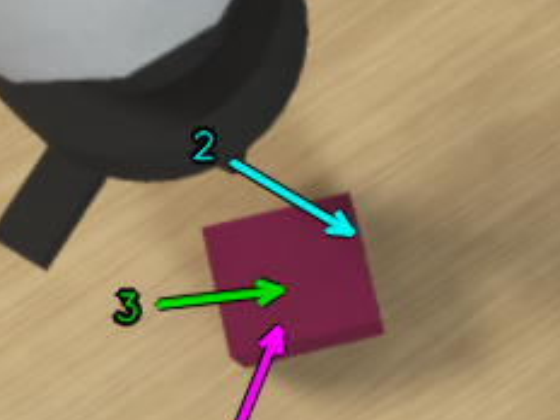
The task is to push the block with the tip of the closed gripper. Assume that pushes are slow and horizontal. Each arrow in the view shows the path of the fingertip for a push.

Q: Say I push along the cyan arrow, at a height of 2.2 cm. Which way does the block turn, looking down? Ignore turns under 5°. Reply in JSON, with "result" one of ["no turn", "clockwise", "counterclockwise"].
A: {"result": "clockwise"}

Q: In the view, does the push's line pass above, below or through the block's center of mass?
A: Above it

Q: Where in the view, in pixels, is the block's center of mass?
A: [295, 282]

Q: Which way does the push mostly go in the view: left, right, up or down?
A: right

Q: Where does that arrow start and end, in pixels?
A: From [233, 162] to [350, 232]
